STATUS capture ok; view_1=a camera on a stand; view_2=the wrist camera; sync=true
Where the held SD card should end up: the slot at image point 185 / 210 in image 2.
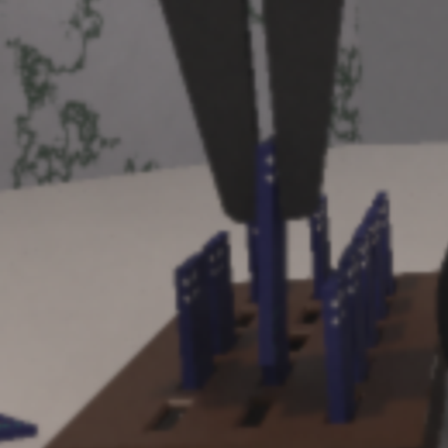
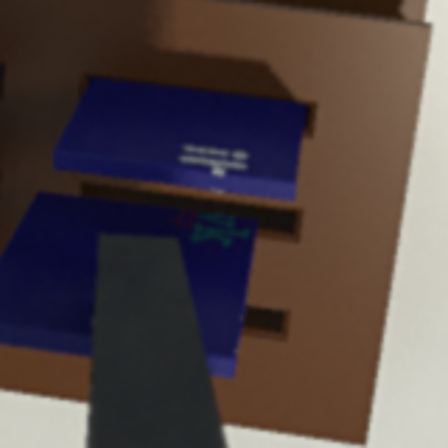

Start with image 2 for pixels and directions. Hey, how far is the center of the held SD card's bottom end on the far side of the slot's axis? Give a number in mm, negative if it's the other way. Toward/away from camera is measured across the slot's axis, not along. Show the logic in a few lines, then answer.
Image 2: leading end at (146, 213), slot at (185, 210)
Image 1: leading end at (273, 352), slot at (255, 411)
Let g be the gap along the axis, d the offset away from image 2's camera, and s the offset to the right in image 2
s ≈ -4.0 mm
In image 2 it looks 1.5 mm out along the axis: 0.44 g + 0.9 d + 0.02 s = 1.5
In image 1 it looks 8.5 mm out along the axis: 0.98 g + 0.05 d - 0.17 s = 8.5
Solving: g = 8.1 mm, d = -2.2 mm
Final answer: -2.2
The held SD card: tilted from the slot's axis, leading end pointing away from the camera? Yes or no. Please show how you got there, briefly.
Leading end at (146, 213)
10 mm back along its center line: (133, 249)
If it were straight, that would be at (132, 255)
The difference has a component of 5.6 px toward the camera
At about 8.69 px/mm, that's 5.6 / 8.69 = 0.6 mm
Its rear end leans asin(0.6 / 10) = 3° that way, so its leading end points away from the camera
Final answer: yes
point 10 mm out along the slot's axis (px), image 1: (250, 344)
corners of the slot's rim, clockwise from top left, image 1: (253, 396), (273, 396), (256, 426), (235, 427)
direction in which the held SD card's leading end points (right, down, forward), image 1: [0.02, 0.99, 0.10]
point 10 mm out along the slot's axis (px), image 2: (174, 250)
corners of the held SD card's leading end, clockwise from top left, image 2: (38, 189), (258, 218), (256, 236), (37, 207)
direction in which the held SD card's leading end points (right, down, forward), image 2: [0.15, -0.31, 0.94]
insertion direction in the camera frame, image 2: [0.17, -0.37, 0.92]
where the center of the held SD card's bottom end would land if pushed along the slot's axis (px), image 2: (157, 182)
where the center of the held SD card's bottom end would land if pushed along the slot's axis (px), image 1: (277, 406)
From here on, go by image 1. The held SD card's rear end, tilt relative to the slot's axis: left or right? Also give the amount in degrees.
4 degrees right
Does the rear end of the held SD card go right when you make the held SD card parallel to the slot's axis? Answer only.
no
